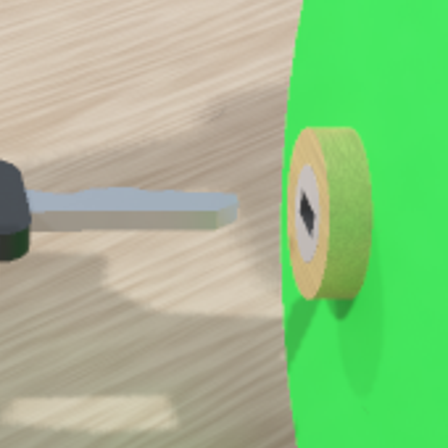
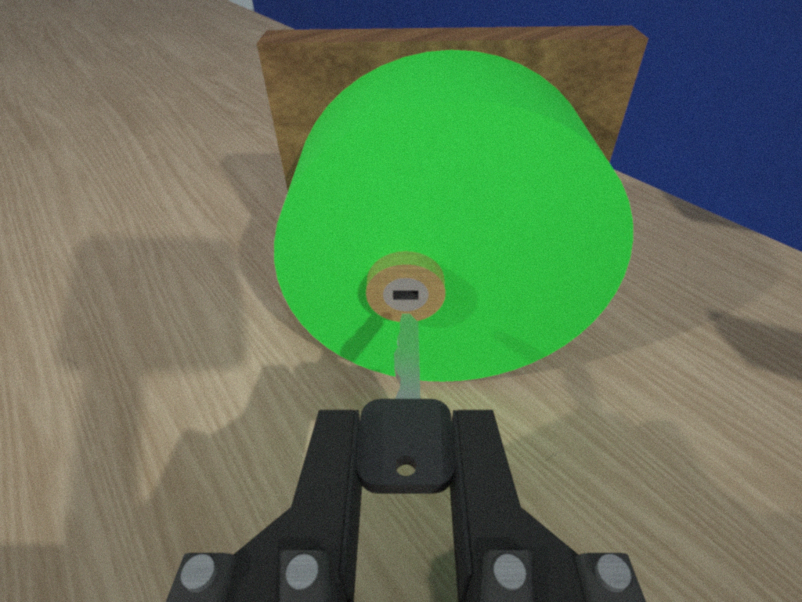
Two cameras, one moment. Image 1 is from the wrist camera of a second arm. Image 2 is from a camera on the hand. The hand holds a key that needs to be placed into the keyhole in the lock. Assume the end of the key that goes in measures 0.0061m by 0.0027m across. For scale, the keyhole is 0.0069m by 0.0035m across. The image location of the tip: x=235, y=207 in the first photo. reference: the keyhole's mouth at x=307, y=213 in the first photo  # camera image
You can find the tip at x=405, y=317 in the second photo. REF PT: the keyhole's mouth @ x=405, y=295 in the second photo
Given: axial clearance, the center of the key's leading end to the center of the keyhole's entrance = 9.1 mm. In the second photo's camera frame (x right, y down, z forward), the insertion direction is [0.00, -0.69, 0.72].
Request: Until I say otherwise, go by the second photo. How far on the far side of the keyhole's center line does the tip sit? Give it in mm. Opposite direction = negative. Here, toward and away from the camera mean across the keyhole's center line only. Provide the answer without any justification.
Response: -0.9
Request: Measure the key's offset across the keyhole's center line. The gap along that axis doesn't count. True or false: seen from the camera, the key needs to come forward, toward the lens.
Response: False
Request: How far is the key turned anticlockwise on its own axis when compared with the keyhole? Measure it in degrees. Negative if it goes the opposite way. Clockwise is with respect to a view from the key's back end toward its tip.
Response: -1
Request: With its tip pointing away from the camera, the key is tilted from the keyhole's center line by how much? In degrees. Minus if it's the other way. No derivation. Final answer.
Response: 0
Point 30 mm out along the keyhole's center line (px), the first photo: x=64, y=215
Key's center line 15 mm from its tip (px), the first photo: x=113, y=208
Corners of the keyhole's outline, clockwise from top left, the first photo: x=302, y=187, x=315, y=215, x=311, y=240, x=299, y=212
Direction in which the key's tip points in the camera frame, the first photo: [0.96, -0.02, 0.29]
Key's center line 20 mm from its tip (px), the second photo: x=405, y=382
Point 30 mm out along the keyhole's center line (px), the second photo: x=405, y=388
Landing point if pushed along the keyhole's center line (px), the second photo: x=405, y=292
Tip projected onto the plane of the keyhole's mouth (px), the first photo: x=308, y=207
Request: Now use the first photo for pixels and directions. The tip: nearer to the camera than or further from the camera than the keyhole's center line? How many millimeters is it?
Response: 0.5 mm nearer
